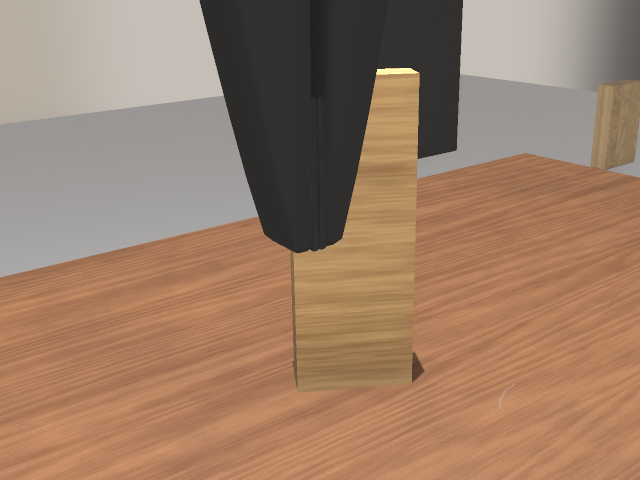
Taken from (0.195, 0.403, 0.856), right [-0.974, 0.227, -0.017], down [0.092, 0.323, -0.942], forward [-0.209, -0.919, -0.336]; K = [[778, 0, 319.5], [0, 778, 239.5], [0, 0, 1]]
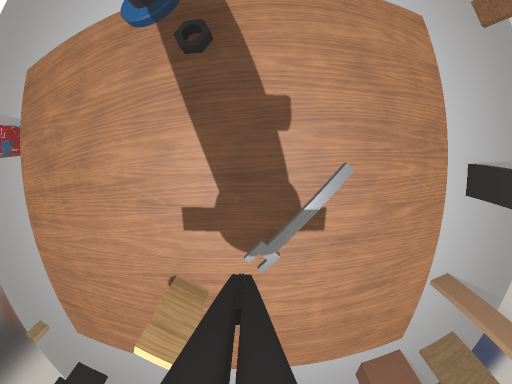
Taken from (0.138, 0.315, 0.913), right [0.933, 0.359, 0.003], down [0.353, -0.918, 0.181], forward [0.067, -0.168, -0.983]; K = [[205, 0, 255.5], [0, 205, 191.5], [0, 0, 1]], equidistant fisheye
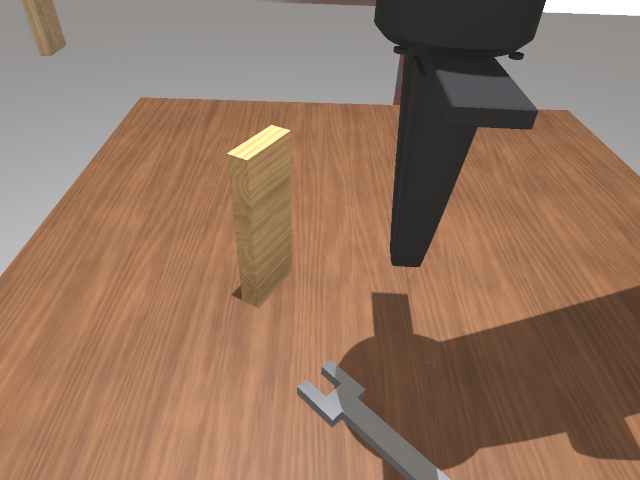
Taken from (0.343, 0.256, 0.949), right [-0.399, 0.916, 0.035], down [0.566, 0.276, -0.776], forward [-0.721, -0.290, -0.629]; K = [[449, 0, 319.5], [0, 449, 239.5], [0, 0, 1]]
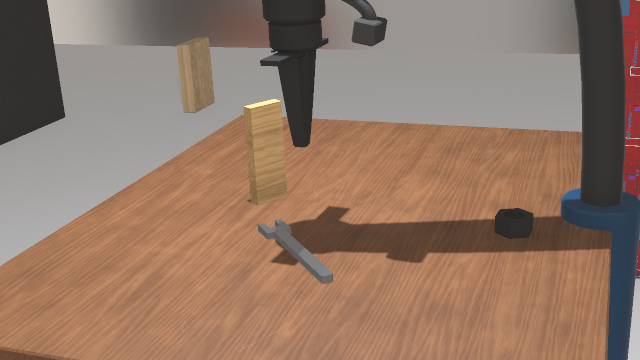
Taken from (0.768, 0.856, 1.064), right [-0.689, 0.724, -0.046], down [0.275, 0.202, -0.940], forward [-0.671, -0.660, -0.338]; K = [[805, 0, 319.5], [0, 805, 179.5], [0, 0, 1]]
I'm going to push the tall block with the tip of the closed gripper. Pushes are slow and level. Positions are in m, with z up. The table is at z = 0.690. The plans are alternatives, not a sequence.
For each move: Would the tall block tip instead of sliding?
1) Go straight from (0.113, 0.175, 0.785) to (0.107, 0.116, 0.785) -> Yes
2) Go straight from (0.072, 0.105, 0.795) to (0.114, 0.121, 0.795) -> Yes
